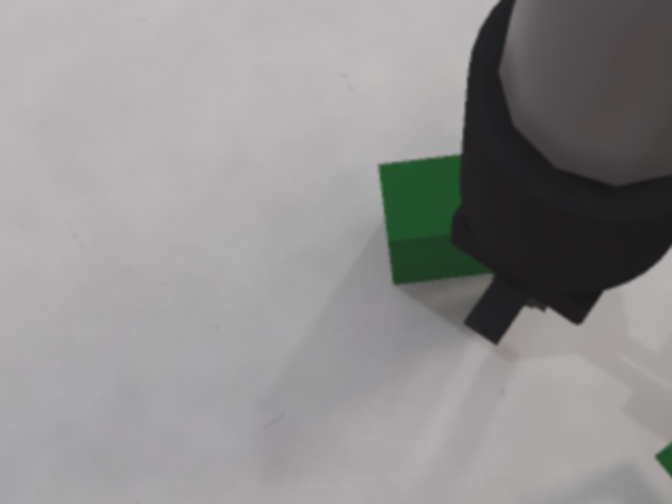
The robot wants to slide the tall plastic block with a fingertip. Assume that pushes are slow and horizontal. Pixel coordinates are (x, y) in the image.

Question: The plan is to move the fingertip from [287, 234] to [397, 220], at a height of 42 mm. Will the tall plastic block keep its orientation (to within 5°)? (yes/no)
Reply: yes
